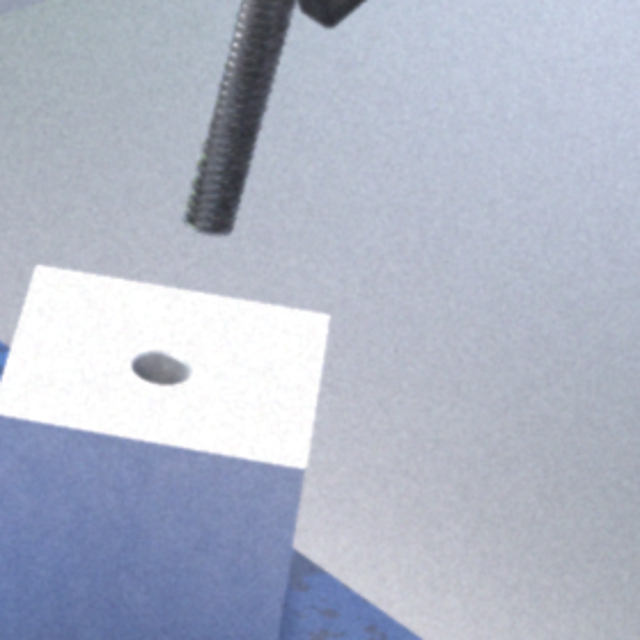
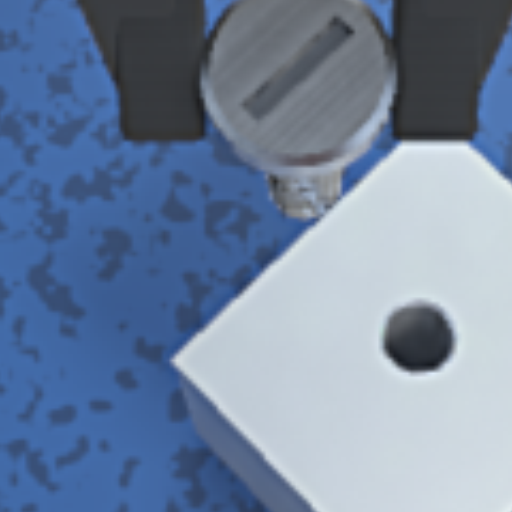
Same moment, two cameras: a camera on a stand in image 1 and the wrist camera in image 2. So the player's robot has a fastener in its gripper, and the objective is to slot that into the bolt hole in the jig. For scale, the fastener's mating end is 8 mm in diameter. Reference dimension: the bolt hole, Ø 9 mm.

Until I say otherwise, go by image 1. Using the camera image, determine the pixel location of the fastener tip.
(206, 225)

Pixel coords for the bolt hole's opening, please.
(161, 367)

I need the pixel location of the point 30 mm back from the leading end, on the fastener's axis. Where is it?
(256, 44)

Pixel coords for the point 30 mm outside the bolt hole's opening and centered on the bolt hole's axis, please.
(182, 205)

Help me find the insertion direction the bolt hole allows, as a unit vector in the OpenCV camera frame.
[-0.05, 0.88, 0.47]

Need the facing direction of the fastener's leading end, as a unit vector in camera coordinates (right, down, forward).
[-0.18, 0.90, 0.41]

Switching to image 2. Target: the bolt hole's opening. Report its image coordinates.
(418, 337)

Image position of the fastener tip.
(304, 183)

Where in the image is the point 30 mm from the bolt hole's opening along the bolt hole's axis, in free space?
(437, 275)

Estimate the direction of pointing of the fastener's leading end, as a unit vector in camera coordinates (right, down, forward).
[0.01, 0.23, 0.97]

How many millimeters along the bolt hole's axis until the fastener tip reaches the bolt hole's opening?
37.1 mm

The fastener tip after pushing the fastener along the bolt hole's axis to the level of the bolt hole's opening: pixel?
(303, 275)

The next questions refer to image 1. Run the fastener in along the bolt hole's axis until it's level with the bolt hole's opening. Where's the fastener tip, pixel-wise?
(178, 430)

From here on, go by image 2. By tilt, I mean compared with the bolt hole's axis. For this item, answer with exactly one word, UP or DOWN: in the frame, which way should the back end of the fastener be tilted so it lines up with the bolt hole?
UP

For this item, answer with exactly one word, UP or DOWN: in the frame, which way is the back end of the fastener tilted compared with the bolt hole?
DOWN

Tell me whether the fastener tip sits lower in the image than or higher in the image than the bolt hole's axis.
higher

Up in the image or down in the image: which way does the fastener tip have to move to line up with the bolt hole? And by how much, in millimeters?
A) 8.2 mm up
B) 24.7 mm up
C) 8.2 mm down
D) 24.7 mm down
C

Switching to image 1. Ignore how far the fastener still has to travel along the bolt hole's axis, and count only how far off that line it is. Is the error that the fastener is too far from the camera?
No

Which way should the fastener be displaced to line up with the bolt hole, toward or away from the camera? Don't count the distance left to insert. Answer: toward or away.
away

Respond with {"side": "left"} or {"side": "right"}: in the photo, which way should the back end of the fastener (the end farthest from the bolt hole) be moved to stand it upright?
{"side": "left"}
